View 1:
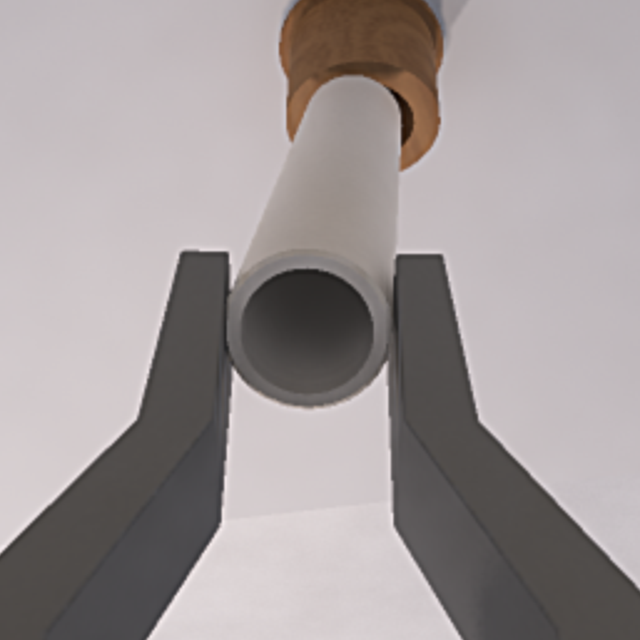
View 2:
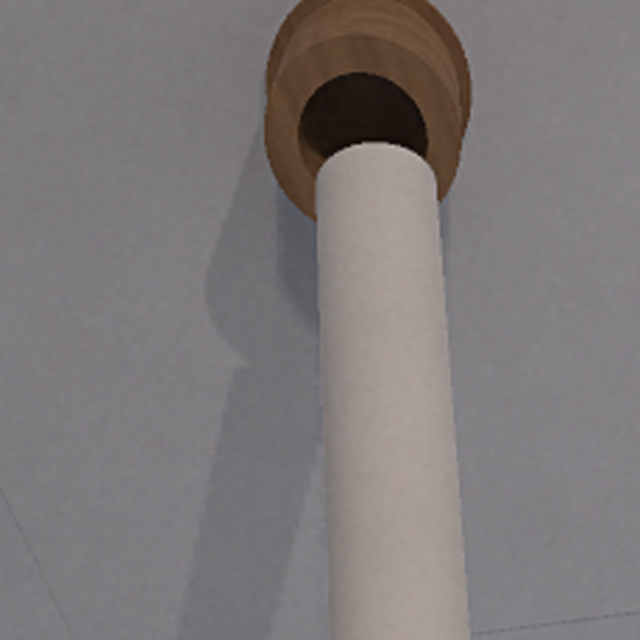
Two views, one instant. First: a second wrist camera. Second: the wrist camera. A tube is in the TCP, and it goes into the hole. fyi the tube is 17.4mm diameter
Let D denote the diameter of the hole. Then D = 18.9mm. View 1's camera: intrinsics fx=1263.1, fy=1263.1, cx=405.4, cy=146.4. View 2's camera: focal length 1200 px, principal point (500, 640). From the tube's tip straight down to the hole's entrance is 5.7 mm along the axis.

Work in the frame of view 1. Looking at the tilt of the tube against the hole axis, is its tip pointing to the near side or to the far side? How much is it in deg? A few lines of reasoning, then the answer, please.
If it were straight, the tube would be seen about 40° from end-on
It's seen about 12° from end-on
Its tail end leans 40 - 12 = 28° to the near side, so its tip points to the far side
Final answer: Far side, 28°
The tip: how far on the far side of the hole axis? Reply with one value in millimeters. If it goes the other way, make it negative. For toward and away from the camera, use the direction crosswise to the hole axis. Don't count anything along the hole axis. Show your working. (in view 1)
View 1: tip at (353, 123), hole at (363, 122)
View 2: tip at (376, 188), hole at (363, 141)
Let g be the gap along the axis, d the offset away from view 1's camera, and s the offset to the right in view 1
s ≈ -1.9 mm
In view 1 it looks 0.0 mm out along the axis: 0.64 g + 0.77 d = 0.0
In view 2 it looks 5.8 mm out along the axis: 0.32 g - 0.93 d + 0.19 s = 5.8
Solving: g = 5.6 mm, d = -4.7 mm
Final answer: -4.7
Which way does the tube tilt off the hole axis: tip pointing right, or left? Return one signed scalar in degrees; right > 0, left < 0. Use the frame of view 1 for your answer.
3
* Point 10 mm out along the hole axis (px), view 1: (364, 158)
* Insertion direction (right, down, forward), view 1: [-0.04, -0.65, 0.75]
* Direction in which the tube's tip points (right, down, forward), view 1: [0.01, -0.23, 0.97]
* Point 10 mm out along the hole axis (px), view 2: (360, 165)
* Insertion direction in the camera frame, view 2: [-0.04, -0.65, 0.76]
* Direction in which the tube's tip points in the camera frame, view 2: [-0.08, -0.93, 0.36]
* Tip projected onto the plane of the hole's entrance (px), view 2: (377, 173)
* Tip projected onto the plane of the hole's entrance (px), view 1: (352, 103)
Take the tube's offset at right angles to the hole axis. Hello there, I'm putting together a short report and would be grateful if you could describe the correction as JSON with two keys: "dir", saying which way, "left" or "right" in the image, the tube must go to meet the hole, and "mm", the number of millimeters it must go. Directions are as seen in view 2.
{"dir": "left", "mm": 2.7}
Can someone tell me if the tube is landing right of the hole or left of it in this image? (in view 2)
It's landing right of it.
